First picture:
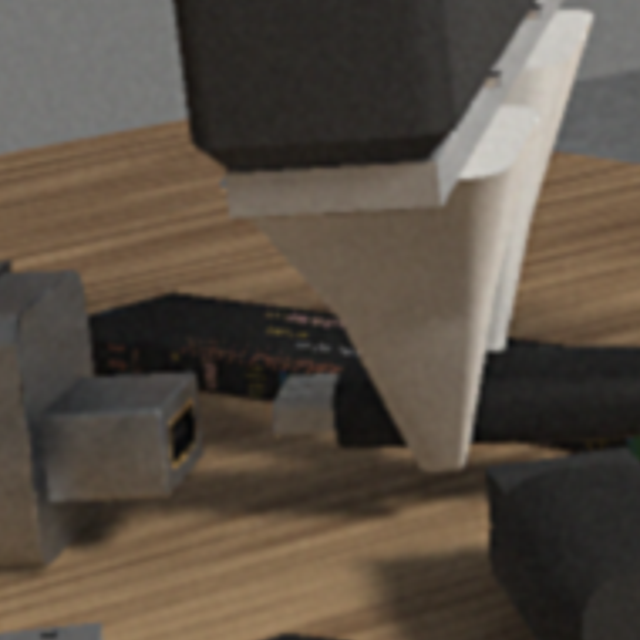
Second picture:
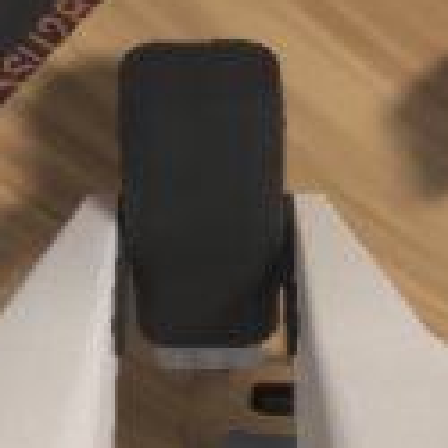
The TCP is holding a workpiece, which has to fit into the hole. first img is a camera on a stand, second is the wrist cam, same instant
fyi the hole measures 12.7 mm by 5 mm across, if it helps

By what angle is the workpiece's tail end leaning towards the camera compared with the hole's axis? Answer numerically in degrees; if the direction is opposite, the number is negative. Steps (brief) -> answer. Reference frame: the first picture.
If it were straight, the workpiece would be seen about 77° from end-on
It's seen about 78° from end-on
Its tail end leans 78 - 77 = 1° farther from the camera, so its leading end points closer to the camera
=> -1
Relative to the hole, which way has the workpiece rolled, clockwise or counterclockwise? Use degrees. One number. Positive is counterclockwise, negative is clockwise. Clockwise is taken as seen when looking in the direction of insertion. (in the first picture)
+5
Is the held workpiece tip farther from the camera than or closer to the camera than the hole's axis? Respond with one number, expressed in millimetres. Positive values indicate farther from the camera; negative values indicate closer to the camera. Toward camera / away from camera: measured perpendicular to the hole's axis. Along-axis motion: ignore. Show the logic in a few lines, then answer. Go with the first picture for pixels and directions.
The first picture: leading end at (282, 405), hole at (182, 433)
The second picture: leading end at (209, 353), hole at (301, 399)
Let g be the gap along the axis, d the offset away from the first picture's camera, and s the offset downward in the first picture
s ≈ -3.0 mm
In the first picture it looks 12.7 mm out along the axis: 0.97 g + 0.25 d = 12.7
In the second picture it looks -11.3 mm across the axis (right is positive): -0.98 d + 0.2 s = -11.3
Solving: g = 10.3 mm, d = 10.9 mm
=> +10.9
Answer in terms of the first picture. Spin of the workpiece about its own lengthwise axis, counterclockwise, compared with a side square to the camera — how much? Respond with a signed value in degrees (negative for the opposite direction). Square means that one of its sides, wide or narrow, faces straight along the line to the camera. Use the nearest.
+19
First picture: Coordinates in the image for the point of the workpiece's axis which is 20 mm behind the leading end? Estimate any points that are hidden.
(438, 398)
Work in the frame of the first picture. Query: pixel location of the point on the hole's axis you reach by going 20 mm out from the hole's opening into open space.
(340, 426)
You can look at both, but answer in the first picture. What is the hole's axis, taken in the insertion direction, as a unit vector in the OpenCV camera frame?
[-0.99, 0.05, 0.14]
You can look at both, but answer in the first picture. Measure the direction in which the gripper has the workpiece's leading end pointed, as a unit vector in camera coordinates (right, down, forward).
[-0.99, 0.05, 0.12]
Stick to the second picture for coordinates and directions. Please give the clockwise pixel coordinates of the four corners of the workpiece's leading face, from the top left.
(157, 338), (260, 337), (261, 368), (156, 369)
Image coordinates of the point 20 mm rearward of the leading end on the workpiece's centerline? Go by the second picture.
(205, 254)
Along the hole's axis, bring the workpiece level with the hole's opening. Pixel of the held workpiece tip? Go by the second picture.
(209, 396)
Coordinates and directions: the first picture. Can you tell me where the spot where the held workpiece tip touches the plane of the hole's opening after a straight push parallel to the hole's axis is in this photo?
(203, 409)
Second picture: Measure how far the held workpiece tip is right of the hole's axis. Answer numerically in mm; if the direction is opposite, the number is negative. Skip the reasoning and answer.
-11.3
